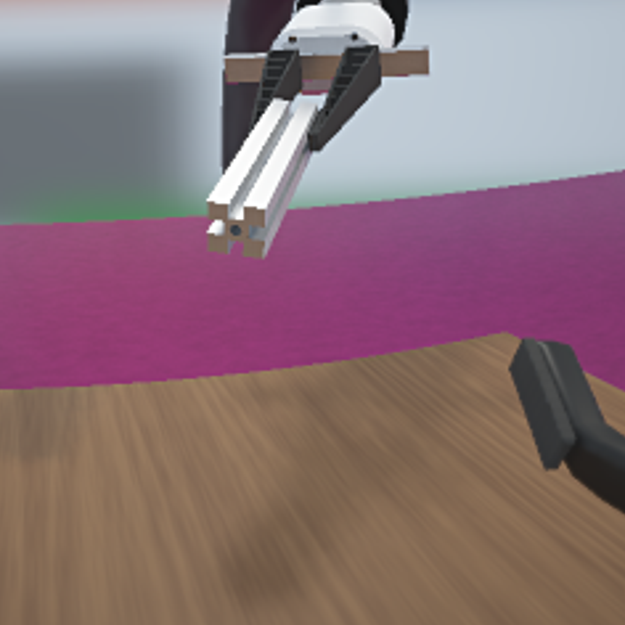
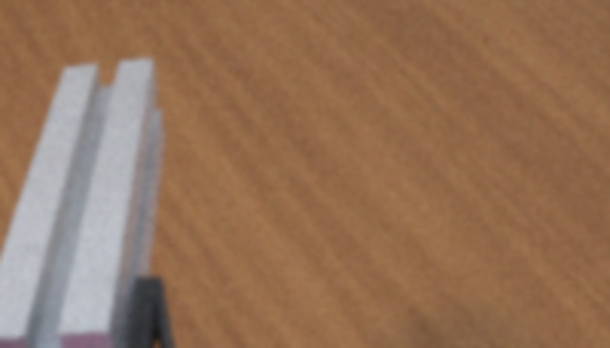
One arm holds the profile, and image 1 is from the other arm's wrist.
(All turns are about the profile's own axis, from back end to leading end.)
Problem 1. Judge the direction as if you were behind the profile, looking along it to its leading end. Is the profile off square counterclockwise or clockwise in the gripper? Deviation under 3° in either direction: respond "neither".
counterclockwise
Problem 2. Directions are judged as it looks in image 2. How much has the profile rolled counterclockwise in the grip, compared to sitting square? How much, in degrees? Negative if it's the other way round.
7.1
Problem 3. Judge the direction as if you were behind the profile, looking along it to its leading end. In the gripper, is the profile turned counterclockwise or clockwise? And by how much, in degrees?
counterclockwise, 7.1°
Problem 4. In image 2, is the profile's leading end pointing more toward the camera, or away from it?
away
